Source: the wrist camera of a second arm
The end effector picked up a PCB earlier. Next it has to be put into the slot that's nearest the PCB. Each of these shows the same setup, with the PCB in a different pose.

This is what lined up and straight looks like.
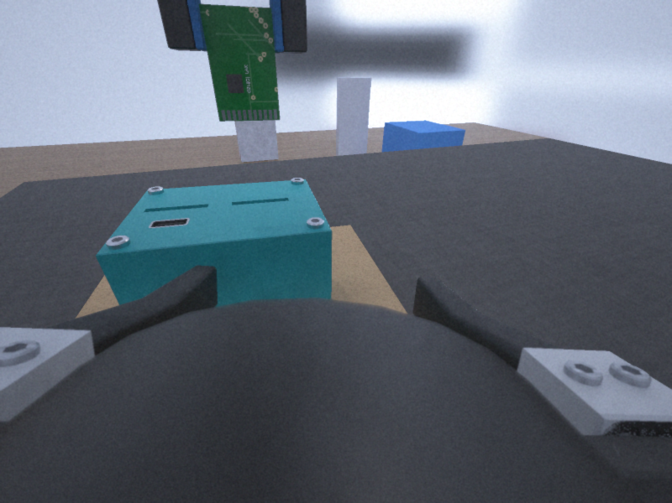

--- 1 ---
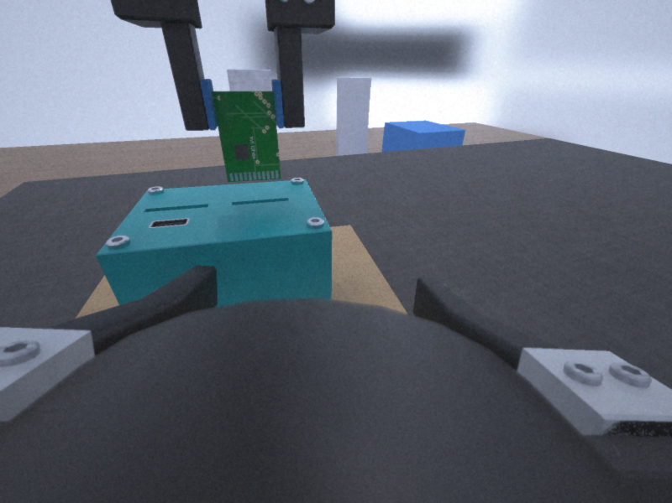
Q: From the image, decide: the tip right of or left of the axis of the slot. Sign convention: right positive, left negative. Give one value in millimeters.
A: -1.3
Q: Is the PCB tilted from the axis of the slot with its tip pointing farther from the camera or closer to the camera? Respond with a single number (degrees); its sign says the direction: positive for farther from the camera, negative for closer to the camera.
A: 0
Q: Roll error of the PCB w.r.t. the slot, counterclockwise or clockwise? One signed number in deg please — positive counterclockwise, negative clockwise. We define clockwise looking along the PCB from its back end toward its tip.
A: 0
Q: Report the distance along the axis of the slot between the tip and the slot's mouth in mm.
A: 9.0 mm

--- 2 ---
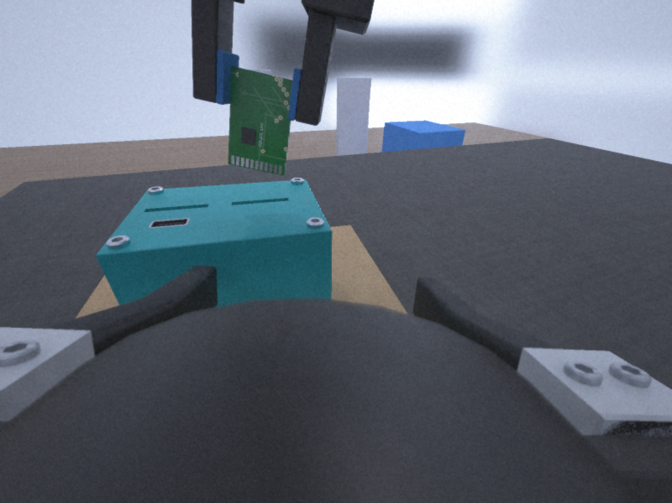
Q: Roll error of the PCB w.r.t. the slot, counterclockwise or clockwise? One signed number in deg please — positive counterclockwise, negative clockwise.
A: -16
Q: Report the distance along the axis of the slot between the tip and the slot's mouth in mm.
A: 16.0 mm

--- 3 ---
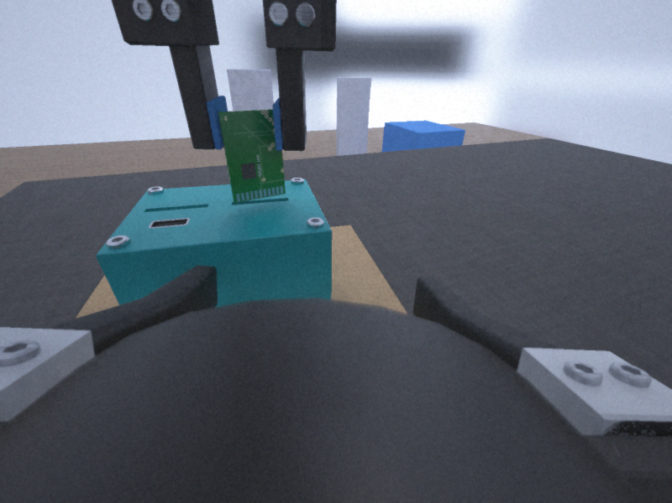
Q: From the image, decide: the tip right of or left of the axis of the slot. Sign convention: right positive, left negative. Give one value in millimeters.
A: 0.1
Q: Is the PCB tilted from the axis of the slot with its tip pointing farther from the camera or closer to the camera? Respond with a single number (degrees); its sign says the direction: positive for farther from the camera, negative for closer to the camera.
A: 0
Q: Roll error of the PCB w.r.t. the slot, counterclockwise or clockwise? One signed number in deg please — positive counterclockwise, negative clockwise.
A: 16
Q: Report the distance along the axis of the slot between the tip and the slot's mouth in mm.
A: 2.8 mm

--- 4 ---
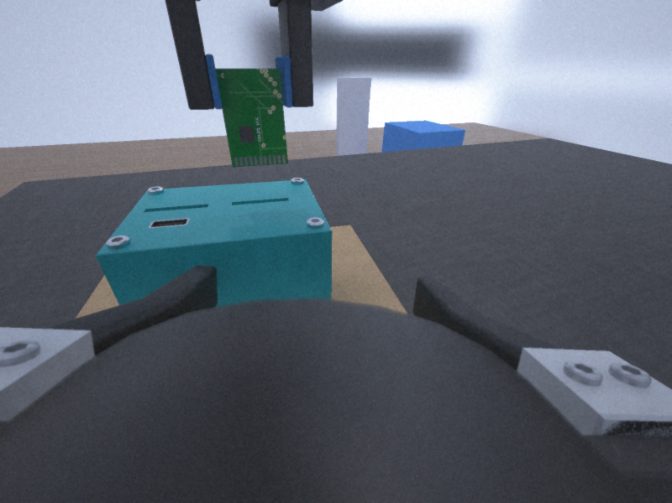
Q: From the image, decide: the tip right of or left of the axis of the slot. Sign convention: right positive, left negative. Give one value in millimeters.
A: 2.0
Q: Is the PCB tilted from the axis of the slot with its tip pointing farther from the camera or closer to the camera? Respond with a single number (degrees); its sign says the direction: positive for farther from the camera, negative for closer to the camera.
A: -2
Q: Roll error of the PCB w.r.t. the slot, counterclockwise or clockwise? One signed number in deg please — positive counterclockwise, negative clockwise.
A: -1
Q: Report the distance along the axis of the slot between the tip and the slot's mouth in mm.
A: 16.8 mm

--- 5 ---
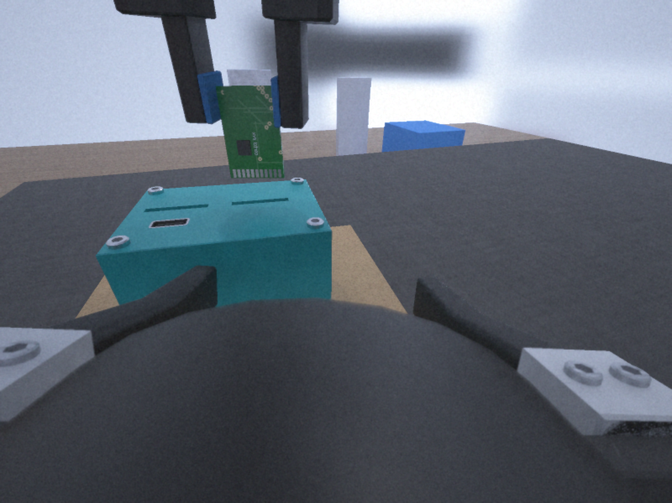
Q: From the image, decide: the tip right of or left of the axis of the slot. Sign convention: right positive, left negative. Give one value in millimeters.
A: 0.1
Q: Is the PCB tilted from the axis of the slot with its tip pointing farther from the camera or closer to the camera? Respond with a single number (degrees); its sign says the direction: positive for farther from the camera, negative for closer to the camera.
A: -4
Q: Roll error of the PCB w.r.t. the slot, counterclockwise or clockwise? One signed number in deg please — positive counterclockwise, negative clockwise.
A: -15
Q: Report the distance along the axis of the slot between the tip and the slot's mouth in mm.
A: 11.1 mm

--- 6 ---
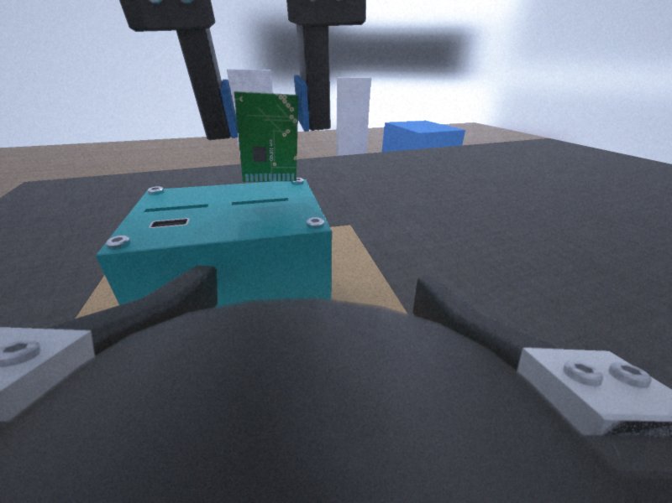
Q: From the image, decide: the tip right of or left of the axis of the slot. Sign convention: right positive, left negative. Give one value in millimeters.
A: 5.2
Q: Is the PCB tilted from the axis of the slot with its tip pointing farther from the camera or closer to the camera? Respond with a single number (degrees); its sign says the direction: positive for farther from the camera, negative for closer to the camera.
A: 9
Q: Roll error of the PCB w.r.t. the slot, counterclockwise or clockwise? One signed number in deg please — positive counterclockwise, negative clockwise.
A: 1
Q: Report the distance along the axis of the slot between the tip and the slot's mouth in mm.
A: 9.4 mm

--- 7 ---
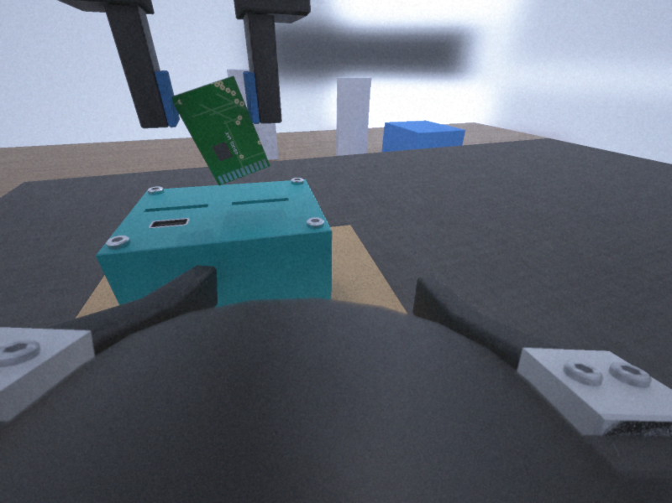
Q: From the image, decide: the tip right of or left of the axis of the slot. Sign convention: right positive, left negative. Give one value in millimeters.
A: -5.3
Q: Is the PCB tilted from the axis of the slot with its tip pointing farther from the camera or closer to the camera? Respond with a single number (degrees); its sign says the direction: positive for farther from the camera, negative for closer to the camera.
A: 7
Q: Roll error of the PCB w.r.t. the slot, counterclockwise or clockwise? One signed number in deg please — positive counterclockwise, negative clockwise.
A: 6
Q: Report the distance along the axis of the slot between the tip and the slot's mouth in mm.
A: 12.9 mm
